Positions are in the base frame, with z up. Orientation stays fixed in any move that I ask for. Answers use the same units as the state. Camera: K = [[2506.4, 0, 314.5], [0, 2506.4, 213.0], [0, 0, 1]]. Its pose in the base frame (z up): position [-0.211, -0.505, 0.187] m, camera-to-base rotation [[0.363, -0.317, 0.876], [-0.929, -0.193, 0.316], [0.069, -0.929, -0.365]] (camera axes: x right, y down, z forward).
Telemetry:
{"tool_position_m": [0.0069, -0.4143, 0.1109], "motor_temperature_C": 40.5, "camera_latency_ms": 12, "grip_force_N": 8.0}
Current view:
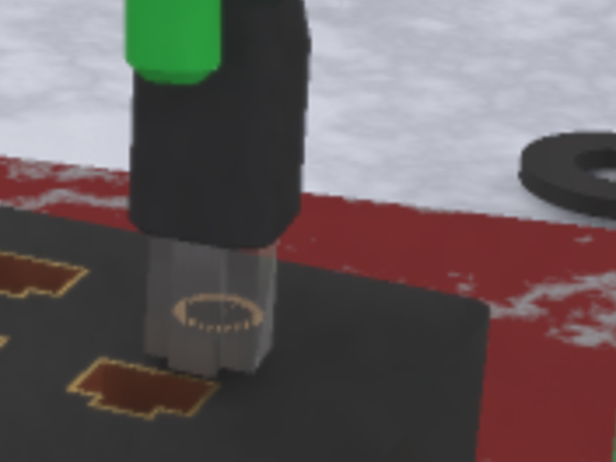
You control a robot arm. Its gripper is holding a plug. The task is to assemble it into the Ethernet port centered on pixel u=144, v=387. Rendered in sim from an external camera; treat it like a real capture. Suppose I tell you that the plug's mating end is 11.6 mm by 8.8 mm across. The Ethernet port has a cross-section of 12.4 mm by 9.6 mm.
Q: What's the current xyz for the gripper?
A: [0.0069, -0.4143, 0.1109]

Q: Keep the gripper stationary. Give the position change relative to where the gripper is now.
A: [0.0000, 0.0000, 0.0000]

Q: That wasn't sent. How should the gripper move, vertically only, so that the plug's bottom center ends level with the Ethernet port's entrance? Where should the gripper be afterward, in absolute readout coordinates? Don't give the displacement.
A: [0.0069, -0.4143, 0.1094]
